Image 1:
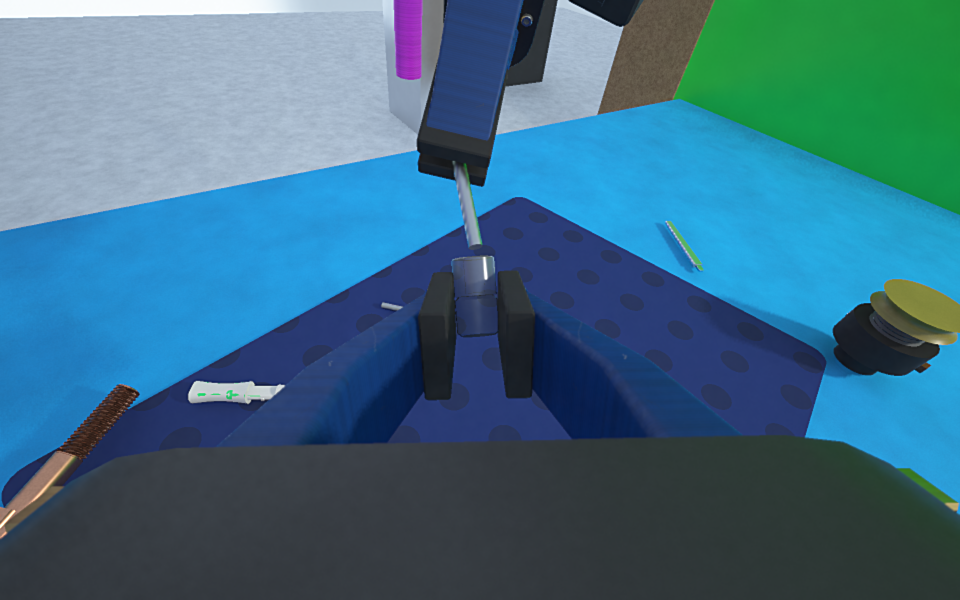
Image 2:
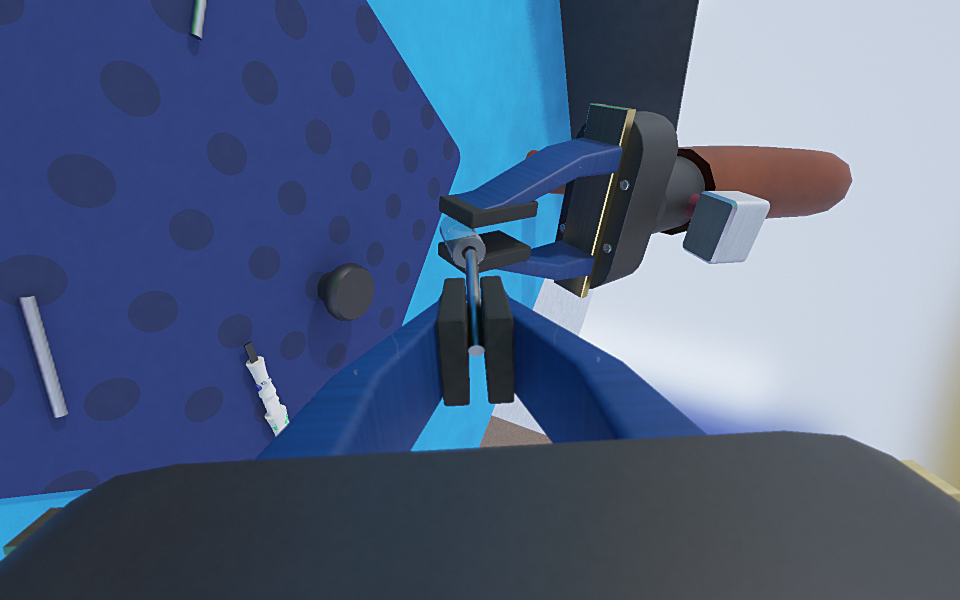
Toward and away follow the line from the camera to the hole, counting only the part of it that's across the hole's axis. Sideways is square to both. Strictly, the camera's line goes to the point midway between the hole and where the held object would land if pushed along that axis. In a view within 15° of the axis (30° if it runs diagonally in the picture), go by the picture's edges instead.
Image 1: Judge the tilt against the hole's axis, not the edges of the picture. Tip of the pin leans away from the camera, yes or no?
No
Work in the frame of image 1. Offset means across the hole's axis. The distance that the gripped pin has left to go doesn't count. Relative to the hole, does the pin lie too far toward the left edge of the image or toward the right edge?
It lies too far toward the right edge.
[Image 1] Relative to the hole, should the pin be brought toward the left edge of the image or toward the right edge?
It should be brought toward the left edge.
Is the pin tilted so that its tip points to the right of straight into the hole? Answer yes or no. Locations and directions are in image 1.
yes
